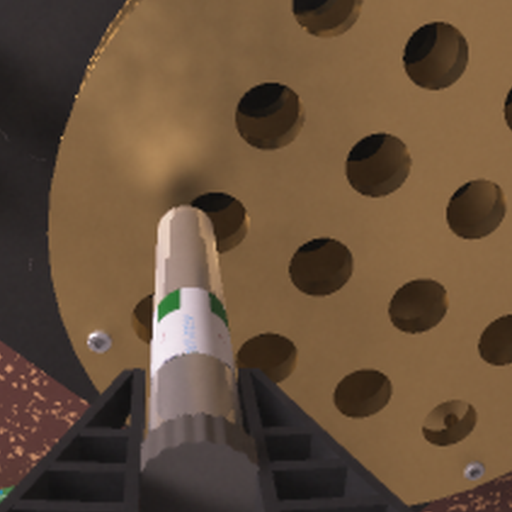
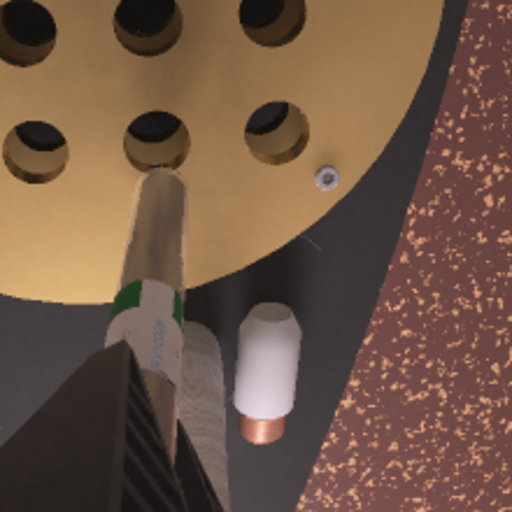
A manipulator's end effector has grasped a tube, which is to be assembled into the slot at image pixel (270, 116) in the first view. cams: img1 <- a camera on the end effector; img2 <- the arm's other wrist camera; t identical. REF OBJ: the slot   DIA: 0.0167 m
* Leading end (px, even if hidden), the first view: (185, 231)
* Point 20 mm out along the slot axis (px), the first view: (280, 144)
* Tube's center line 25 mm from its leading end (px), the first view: (187, 267)
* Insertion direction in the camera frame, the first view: [0.00, -0.26, 0.97]
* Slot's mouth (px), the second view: (35, 152)
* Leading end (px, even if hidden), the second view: (162, 190)
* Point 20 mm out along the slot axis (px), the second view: (27, 180)
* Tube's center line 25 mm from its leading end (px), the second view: (156, 239)
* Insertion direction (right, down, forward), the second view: [0.00, -0.26, 0.97]
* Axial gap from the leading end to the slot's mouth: 11.4 mm
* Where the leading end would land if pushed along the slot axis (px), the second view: (160, 174)
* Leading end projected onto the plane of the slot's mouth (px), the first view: (184, 212)
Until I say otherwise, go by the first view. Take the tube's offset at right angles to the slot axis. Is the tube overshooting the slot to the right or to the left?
left
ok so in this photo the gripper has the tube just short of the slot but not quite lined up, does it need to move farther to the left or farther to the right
farther to the right
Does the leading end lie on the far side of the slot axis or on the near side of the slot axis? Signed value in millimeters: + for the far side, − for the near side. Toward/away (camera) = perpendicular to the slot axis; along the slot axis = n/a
+19.8
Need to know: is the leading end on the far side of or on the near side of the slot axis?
Far side
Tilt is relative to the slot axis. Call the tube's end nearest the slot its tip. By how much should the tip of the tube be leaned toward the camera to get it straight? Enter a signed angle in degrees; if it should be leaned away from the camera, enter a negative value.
7°
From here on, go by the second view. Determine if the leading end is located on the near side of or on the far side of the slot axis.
Far side
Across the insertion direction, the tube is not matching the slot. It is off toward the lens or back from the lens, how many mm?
Back from the lens, 3.9 mm.
